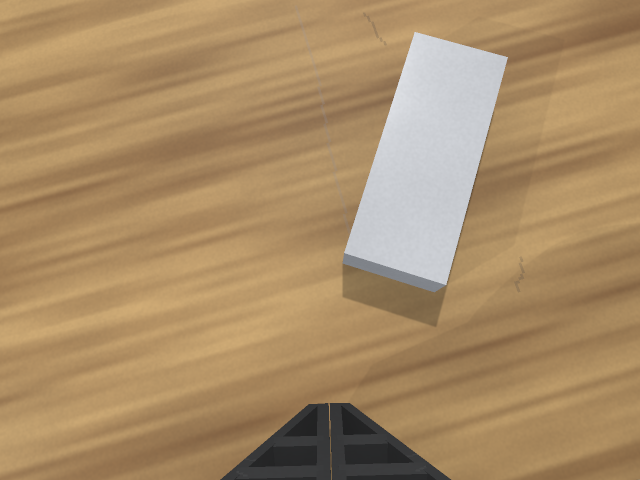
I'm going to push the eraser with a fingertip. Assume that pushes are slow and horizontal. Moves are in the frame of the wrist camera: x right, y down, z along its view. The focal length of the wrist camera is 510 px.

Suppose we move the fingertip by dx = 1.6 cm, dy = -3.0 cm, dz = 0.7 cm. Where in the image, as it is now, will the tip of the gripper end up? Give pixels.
(405, 263)

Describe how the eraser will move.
It slides along with almost no turn.

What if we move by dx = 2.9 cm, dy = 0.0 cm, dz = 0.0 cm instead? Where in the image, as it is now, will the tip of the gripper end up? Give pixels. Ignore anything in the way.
(476, 418)
